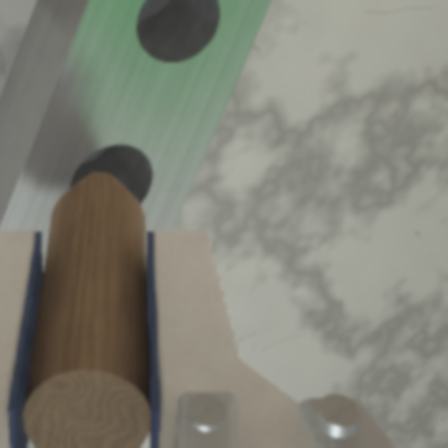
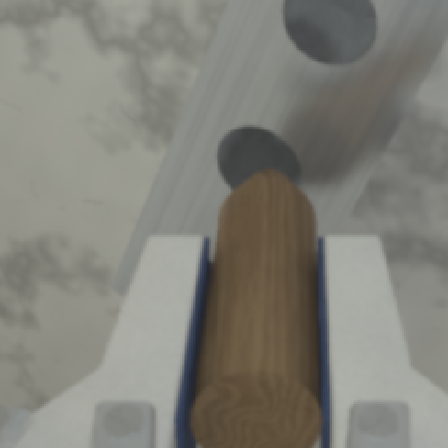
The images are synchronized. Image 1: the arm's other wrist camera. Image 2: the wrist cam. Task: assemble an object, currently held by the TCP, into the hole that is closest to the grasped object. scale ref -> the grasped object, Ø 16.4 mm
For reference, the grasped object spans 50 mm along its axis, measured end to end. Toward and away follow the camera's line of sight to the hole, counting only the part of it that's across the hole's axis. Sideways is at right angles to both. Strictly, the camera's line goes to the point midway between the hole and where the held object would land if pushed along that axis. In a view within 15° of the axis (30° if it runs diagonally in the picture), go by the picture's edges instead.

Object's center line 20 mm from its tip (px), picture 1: [95, 262]
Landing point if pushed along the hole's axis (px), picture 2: [275, 178]
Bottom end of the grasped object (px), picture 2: [269, 186]
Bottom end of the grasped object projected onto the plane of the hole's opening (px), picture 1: [95, 180]
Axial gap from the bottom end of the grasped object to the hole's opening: 2.7 mm
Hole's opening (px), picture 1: [111, 183]
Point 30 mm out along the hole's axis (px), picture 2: [181, 273]
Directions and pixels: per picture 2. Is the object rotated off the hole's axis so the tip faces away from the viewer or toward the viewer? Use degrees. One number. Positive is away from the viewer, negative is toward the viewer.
11
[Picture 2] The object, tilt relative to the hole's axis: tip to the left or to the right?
Left
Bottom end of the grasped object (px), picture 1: [100, 188]
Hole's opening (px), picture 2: [258, 167]
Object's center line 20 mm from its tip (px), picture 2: [265, 261]
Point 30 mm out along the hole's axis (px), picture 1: [174, 289]
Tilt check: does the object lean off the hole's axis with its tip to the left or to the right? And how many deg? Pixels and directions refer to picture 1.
18° right
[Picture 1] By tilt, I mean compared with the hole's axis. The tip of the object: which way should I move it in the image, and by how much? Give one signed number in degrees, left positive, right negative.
18°
